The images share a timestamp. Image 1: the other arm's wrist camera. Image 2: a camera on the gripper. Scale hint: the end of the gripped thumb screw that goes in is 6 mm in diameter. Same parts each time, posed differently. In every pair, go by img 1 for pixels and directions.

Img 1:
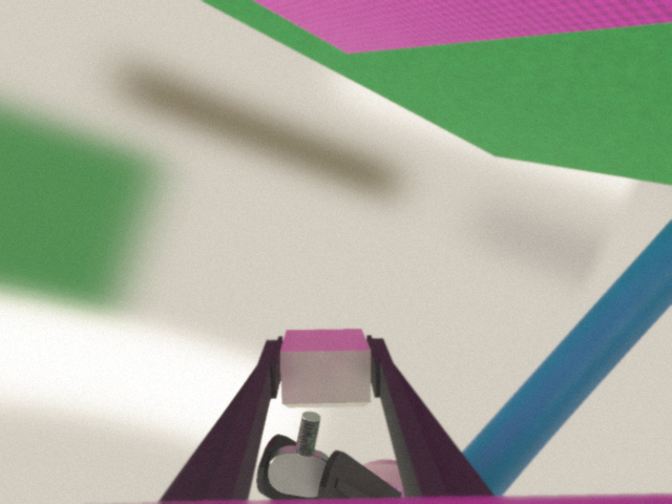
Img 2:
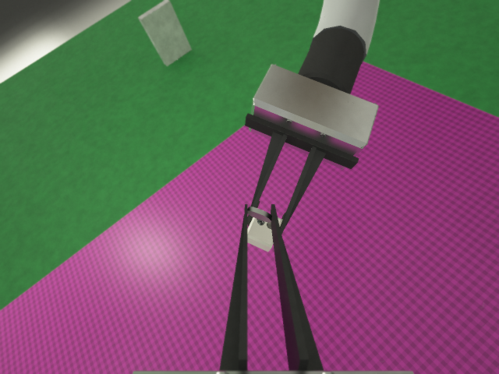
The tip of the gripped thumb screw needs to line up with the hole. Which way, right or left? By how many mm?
8 mm right
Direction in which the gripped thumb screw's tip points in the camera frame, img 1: [0.18, -0.97, -0.17]

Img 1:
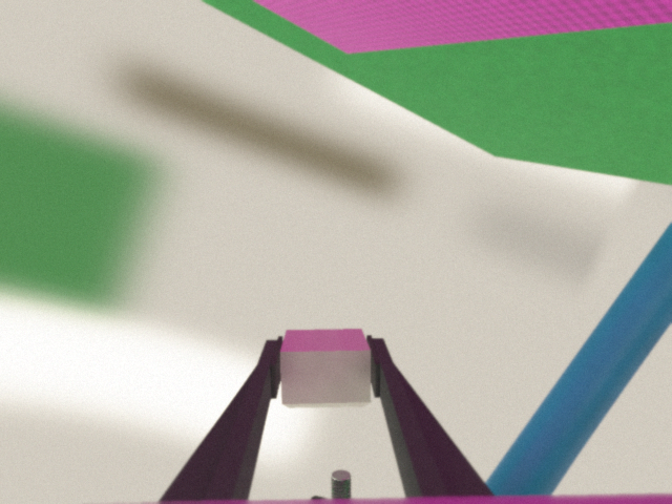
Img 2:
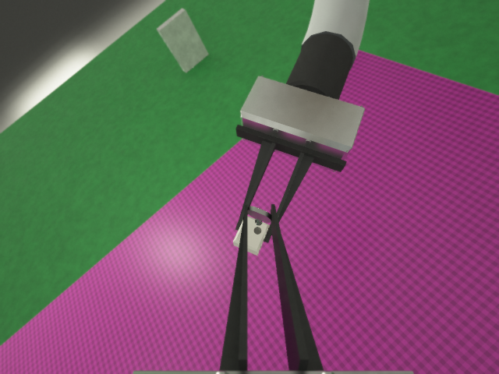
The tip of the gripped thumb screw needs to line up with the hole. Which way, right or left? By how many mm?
0 mm
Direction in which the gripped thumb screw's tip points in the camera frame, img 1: [-0.01, -1.00, -0.08]

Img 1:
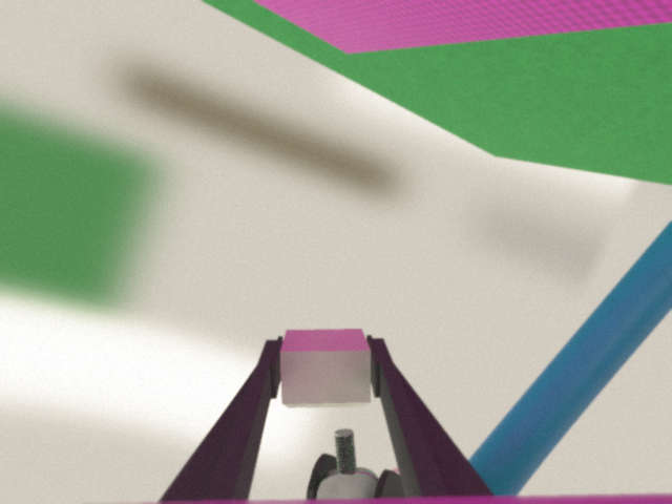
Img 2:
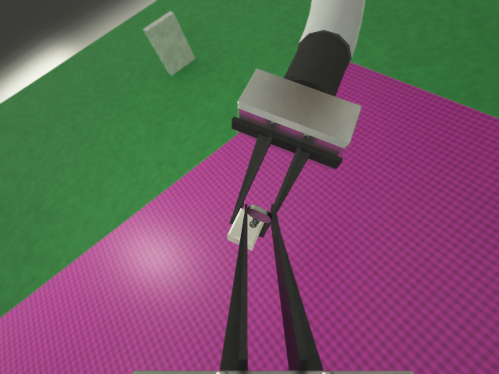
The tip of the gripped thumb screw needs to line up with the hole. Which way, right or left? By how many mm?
1 mm left
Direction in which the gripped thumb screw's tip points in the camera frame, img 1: [-0.09, -1.00, -0.01]

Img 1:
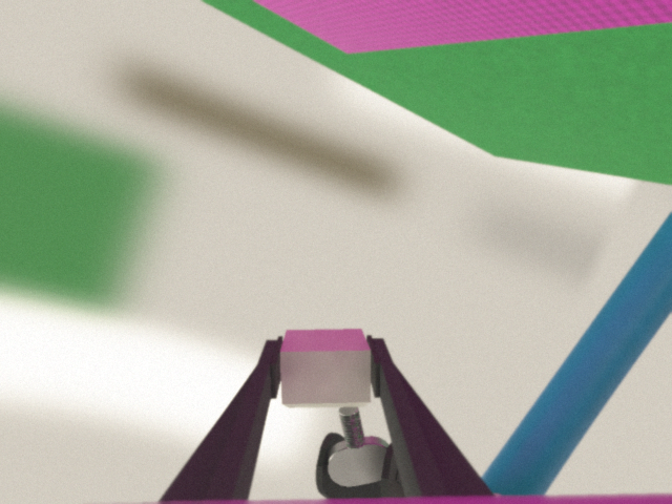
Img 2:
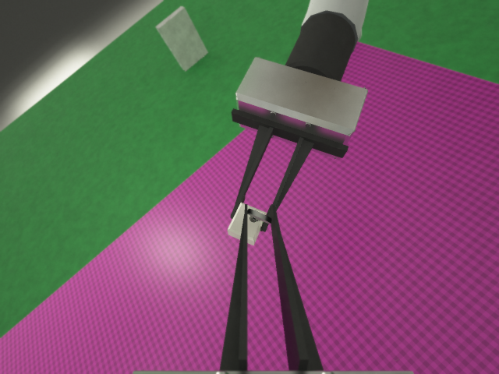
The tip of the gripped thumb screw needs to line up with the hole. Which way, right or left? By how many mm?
2 mm left
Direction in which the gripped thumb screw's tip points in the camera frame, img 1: [-0.20, -0.93, -0.30]
